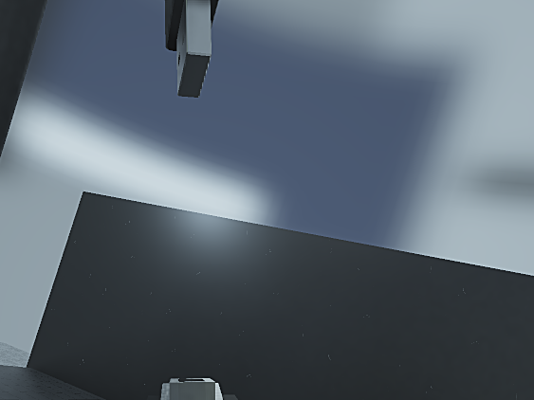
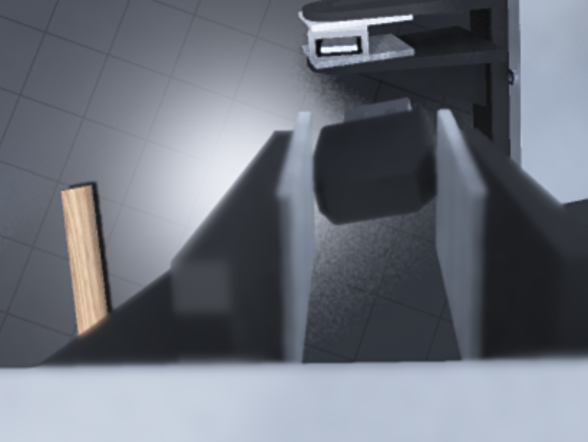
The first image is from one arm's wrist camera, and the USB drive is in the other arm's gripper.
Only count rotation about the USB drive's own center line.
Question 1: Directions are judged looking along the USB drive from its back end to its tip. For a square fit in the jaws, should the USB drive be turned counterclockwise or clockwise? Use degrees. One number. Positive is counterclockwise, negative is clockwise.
-12
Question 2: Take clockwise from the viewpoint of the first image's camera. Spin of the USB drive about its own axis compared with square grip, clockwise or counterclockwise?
Clockwise
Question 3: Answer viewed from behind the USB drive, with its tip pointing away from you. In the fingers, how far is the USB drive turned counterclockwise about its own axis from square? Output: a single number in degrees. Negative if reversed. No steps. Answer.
12
